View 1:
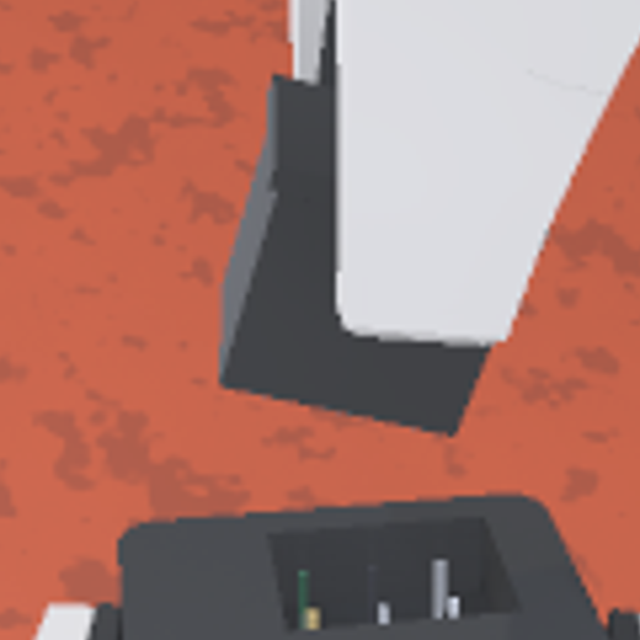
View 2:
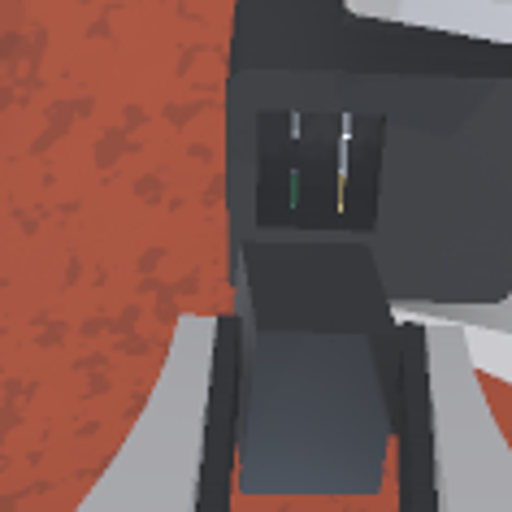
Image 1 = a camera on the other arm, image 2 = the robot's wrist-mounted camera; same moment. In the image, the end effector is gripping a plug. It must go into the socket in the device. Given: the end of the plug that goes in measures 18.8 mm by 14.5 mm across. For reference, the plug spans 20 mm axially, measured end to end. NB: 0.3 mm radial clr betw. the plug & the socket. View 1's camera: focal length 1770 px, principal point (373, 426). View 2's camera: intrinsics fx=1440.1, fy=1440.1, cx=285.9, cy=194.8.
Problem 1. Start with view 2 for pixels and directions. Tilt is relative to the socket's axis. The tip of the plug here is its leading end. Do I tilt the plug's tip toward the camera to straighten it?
Yes.
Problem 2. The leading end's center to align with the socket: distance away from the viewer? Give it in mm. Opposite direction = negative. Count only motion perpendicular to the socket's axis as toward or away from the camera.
-4
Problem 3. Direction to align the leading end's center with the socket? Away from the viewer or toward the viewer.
toward
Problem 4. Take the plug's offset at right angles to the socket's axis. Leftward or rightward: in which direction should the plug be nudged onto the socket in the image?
Rightward
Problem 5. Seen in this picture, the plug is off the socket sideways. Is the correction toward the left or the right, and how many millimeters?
Toward the right, 2 mm
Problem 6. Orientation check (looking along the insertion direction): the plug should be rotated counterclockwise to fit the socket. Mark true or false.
True
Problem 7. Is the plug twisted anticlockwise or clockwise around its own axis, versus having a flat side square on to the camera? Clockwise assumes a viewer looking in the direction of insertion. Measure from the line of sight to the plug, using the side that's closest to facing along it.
clockwise
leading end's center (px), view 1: (334, 362)
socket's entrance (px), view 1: (390, 570)
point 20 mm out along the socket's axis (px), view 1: (393, 357)
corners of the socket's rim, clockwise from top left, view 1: (266, 533), (483, 516), (523, 610), (286, 631)
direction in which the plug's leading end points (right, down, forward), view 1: [-0.29, 0.79, 0.55]
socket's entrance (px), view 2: (318, 173)
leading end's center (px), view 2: (296, 312)
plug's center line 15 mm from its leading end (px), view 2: (314, 390)
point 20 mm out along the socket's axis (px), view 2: (315, 294)
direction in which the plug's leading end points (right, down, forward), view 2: [-0.12, -0.47, 0.87]
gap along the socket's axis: 19 mm
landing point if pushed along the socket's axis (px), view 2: (300, 198)
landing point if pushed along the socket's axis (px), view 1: (335, 562)
